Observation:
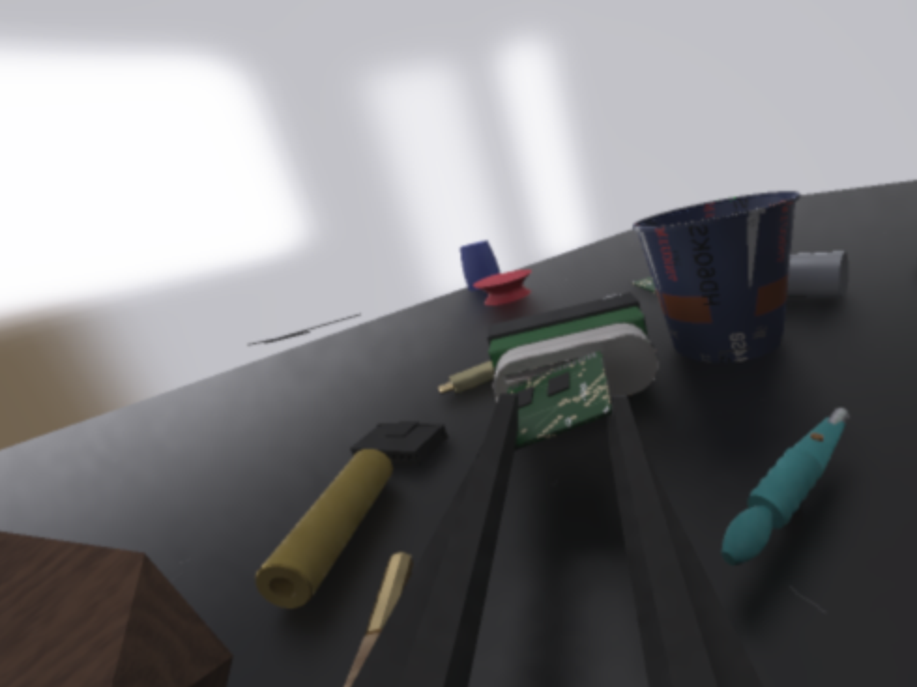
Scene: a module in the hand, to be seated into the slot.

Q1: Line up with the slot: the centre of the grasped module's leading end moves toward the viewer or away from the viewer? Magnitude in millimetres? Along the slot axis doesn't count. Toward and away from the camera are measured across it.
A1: Away, 0.1 mm

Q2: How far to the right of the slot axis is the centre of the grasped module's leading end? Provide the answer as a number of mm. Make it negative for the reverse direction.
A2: 0.0

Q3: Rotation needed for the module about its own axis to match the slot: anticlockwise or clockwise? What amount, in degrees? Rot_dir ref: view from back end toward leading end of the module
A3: Clockwise, 11°

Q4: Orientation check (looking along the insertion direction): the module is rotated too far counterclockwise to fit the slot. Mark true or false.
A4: True

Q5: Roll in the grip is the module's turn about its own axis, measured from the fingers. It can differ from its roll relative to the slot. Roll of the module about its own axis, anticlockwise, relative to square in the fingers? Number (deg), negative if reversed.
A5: 25

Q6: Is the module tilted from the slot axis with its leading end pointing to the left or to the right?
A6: Right

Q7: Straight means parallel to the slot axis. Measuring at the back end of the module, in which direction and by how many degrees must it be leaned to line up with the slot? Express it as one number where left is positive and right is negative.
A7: -4°

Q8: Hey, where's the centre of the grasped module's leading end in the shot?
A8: [554, 370]

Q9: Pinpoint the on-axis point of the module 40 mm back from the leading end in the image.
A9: [550, 430]

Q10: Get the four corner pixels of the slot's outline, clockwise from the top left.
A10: [504, 376], [602, 353], [603, 359], [506, 381]

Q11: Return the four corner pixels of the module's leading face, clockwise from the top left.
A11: [509, 386], [599, 350], [601, 353], [510, 390]

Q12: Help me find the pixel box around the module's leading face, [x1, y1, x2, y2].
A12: [509, 350, 601, 390]

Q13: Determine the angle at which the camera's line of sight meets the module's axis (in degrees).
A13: 26°

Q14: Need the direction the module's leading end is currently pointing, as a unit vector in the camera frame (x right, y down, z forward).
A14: [0.02, -0.29, 0.96]

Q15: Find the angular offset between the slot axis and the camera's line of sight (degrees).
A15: 24°

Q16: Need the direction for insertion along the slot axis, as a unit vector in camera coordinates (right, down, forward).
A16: [-0.05, -0.27, 0.96]

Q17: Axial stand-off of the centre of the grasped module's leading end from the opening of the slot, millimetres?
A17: 2.8 mm

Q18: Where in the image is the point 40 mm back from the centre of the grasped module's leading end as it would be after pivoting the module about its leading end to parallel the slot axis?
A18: [560, 426]

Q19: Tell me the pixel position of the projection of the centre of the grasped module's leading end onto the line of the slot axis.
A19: [554, 370]

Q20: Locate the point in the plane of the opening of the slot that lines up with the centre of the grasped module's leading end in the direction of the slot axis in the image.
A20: [554, 367]

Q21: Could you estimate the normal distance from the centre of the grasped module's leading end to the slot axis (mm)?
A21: 0.1 mm
